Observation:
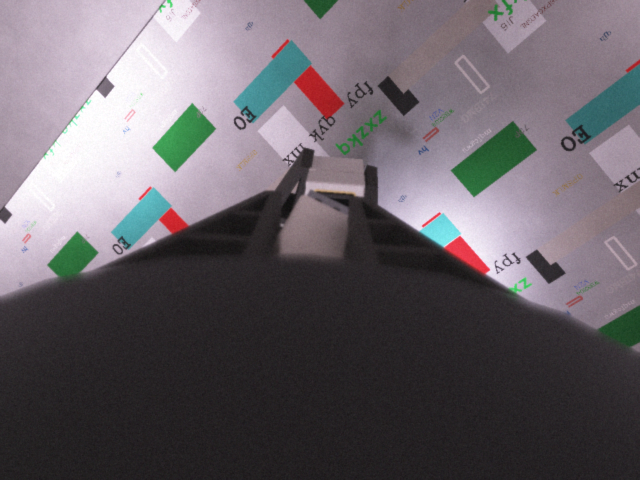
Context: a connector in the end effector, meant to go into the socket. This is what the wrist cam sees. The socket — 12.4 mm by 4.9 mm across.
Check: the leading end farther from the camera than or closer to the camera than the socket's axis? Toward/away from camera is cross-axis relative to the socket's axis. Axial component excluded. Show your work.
Leading end at (326,205), socket at (334,199)
Gap along the axis ≈ 22.2 mm
Pushed straight in, it lands at (329,182)
Its miss has a component of 16.3 px closer to the camera
Scale that way ≈ 3.06 px/mm
Offset = 16.3 / 3.06 = 5.3 mm
=> Closer
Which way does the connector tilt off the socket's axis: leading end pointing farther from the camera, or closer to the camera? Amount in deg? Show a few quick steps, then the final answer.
If it were straight, the connector would be seen about 19° from end-on
It's seen about 19° from end-on
Its rear end leans 19 - 19 = 0°
=> 0°
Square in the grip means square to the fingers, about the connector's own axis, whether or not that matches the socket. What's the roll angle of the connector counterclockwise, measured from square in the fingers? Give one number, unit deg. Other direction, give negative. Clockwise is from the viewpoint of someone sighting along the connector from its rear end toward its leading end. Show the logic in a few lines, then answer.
Across its leading end, its midline runs from (307,195) to (346,215)
Square in the fingers, that would run from (305,203) to (348,207)
So it's rolled about 21° clockwise
=> -21
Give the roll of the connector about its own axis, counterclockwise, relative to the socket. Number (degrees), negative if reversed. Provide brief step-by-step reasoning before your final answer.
Across its leading end, its midline runs from (307,195) to (346,215)
Matched to the socket, that would run from (305,203) to (348,207)
So it's rolled about 21° clockwise
=> -21
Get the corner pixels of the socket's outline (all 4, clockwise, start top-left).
(315,190), (354,193), (353,208), (314,205)
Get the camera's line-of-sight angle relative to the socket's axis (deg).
18°
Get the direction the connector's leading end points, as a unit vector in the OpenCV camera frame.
[0.14, -0.37, 0.92]
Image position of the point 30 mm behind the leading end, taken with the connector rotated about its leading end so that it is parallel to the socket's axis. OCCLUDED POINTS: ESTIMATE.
(321,248)
